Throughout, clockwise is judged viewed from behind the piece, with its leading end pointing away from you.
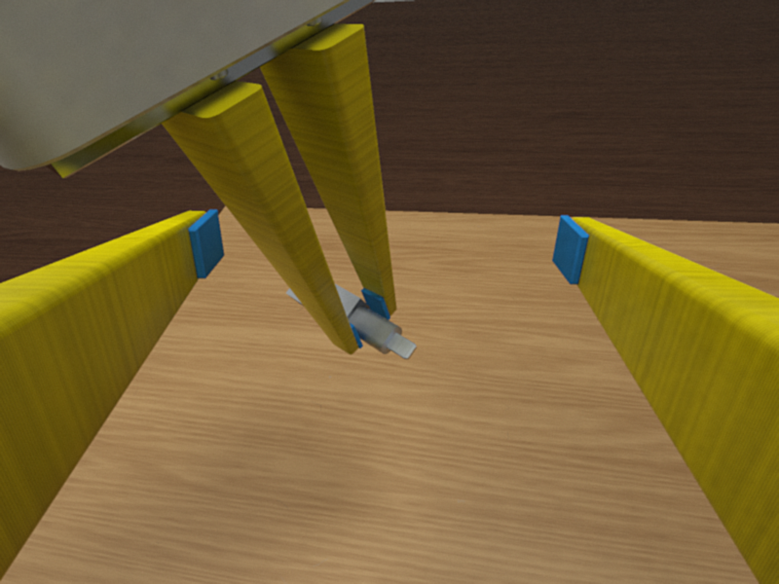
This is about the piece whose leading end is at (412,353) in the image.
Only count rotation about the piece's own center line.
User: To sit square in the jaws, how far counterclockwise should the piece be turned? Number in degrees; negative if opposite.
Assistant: 18
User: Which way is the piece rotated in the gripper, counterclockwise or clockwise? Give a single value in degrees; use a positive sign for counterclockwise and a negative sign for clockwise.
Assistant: -18
